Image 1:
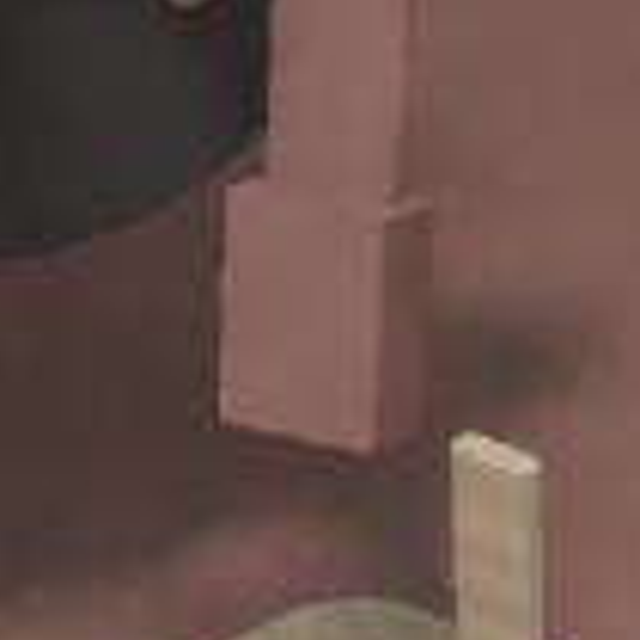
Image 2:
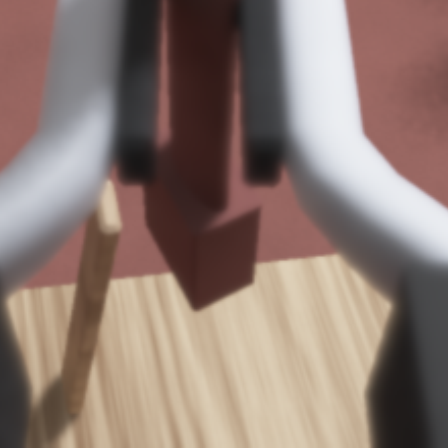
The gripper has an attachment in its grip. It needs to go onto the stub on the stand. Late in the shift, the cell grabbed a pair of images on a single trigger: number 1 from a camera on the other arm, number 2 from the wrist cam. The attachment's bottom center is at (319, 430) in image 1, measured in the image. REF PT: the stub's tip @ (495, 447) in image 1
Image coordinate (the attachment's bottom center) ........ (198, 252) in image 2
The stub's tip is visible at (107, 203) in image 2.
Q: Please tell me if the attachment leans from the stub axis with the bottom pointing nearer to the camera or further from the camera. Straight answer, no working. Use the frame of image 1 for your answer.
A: nearer

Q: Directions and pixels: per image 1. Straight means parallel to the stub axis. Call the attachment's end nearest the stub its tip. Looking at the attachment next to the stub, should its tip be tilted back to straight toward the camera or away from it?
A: Its tip should be tilted back away from the camera.

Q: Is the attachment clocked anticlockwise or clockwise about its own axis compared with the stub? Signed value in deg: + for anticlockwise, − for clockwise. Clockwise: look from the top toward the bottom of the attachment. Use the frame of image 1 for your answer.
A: +15

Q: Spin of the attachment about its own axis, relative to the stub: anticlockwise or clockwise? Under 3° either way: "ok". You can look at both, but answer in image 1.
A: anticlockwise

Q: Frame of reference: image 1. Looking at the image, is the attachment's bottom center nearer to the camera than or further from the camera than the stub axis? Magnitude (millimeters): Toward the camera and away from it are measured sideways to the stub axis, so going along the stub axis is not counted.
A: 0 mm
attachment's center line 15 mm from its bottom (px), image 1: (333, 175)
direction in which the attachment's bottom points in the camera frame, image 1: [-0.10, 0.91, 0.41]
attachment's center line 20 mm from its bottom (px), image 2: (199, 128)
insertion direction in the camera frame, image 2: [-0.17, 0.75, 0.64]
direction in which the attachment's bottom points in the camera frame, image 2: [0.01, 0.71, 0.71]
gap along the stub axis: 1 mm
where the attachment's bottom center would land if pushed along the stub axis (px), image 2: (195, 261)
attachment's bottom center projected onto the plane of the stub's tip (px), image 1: (320, 452)

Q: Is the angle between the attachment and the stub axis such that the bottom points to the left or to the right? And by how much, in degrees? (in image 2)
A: 9° right

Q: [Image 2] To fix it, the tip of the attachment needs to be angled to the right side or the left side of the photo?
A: It needs to be angled to the left side.
